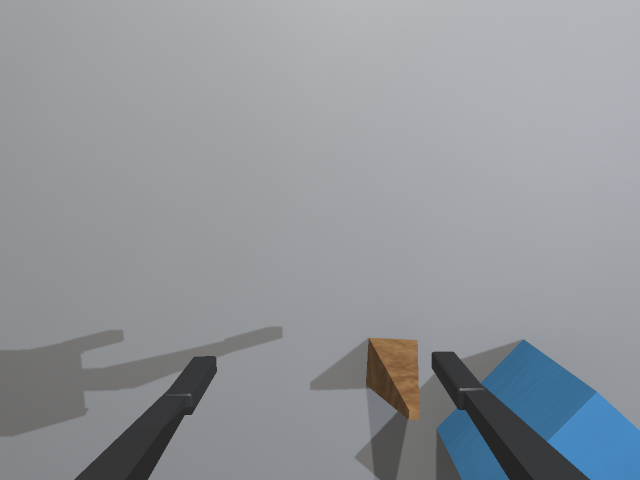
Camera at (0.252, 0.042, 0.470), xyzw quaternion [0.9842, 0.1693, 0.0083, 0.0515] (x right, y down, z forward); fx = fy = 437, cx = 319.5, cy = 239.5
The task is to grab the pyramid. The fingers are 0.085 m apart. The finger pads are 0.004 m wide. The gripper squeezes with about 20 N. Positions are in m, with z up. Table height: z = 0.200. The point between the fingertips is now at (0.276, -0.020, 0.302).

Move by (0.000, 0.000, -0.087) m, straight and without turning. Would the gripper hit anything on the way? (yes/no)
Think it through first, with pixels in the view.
Path of the gripper's tip: (323, 362) to (322, 306)
Height above the table: 0.102 m to 0.015 m
Nothing is in the way.
Answer: no

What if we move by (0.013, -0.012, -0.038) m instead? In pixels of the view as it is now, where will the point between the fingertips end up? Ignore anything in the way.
(341, 362)

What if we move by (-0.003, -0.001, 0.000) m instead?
(316, 362)

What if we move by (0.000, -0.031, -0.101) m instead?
(306, 346)

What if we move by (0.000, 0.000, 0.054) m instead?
(325, 437)

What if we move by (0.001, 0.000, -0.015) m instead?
(325, 349)

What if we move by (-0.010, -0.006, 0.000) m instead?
(295, 367)

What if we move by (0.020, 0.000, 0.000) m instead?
(371, 378)

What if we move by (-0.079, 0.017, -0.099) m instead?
(210, 233)
